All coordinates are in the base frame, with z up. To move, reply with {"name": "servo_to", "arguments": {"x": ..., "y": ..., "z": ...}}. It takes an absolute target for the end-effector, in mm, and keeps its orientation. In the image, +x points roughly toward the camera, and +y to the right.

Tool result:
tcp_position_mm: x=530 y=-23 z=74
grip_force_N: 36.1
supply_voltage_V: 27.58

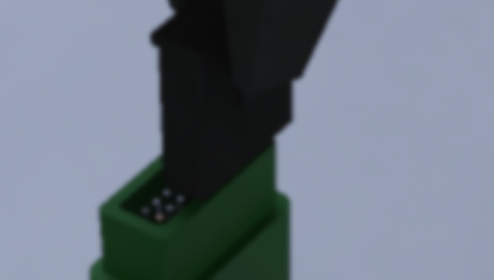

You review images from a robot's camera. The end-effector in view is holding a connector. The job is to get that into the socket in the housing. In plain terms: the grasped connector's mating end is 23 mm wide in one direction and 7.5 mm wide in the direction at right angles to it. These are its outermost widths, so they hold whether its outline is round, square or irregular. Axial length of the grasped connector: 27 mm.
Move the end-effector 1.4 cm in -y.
{"name": "servo_to", "arguments": {"x": 530, "y": -37, "z": 74}}
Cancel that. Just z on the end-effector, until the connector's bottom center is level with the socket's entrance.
{"name": "servo_to", "arguments": {"x": 530, "y": -23, "z": 71}}
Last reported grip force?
36.1 N
